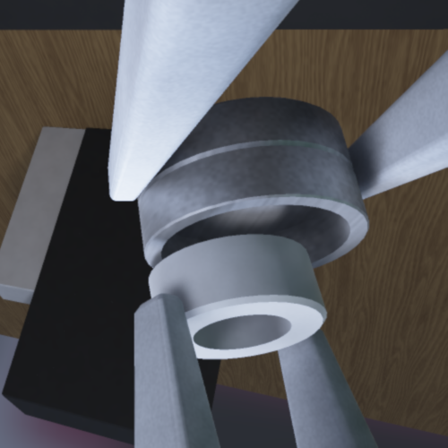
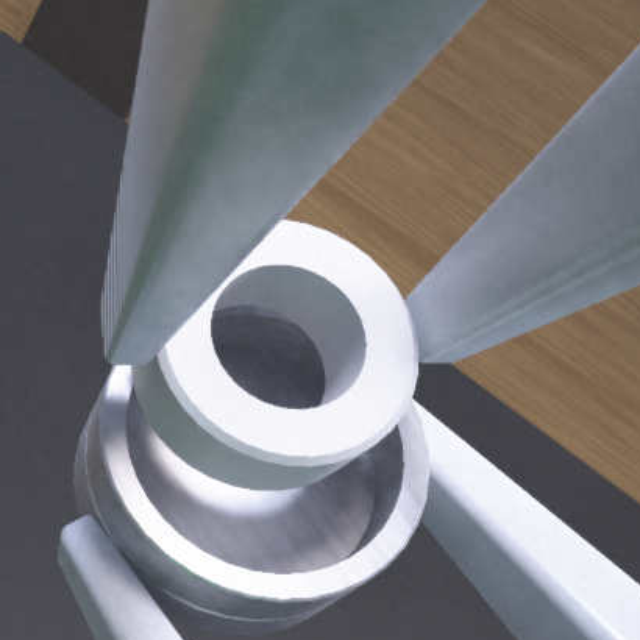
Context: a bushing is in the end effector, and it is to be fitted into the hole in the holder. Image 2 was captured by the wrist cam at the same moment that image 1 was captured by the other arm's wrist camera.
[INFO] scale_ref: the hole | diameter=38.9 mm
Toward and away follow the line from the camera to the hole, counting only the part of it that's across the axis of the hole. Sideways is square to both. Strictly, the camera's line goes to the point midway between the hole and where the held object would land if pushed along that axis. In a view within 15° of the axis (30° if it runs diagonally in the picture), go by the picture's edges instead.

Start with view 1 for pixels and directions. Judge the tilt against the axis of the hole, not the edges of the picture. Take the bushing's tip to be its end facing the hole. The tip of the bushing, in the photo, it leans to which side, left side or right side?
left
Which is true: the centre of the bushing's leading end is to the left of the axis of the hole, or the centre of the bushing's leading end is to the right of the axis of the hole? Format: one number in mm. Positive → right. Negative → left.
-6.3
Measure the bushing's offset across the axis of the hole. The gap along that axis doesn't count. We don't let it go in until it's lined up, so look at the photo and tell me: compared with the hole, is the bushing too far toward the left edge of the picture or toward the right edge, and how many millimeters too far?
Toward the left edge, 6.3 mm
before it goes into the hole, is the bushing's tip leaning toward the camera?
no
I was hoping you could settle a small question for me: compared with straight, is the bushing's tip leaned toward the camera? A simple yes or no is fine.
No
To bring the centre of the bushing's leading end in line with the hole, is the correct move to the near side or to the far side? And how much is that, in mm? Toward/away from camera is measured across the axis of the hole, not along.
6.7 mm to the near side
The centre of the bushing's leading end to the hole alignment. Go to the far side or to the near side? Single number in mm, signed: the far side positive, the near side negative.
-6.7
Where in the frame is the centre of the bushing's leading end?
x=226, y=271
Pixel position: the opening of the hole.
x=252, y=246
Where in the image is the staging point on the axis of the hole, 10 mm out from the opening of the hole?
x=261, y=289
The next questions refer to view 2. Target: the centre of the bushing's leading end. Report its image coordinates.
x=253, y=371
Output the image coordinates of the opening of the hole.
x=263, y=438
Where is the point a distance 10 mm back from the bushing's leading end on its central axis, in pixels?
x=276, y=347
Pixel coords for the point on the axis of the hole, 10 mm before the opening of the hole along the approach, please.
x=286, y=412
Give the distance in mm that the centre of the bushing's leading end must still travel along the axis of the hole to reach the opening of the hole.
2.6 mm
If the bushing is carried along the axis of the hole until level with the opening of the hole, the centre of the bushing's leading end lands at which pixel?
x=248, y=378
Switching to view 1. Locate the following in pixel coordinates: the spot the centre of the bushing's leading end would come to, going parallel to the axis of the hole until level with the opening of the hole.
x=224, y=261
